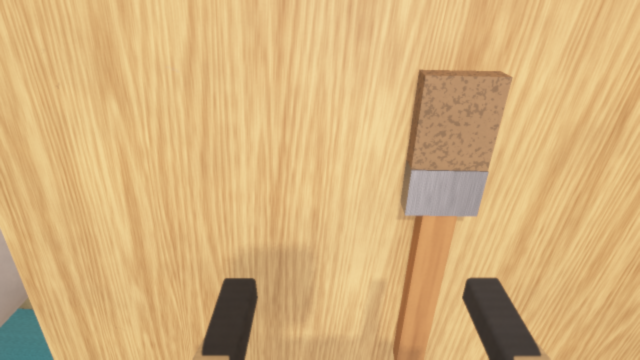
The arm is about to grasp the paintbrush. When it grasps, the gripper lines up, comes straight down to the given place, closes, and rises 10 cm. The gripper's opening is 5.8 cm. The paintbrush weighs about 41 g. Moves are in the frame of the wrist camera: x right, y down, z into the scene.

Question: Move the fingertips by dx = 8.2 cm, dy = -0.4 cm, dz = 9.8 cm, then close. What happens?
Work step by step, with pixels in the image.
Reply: Open fingertips: (437, 227) and (543, 227)
Their height above the table: 0.6 cm
Way in: a finger hits the paintbrush at (437, 238).
Answer: A finger hits the paintbrush on the way in.
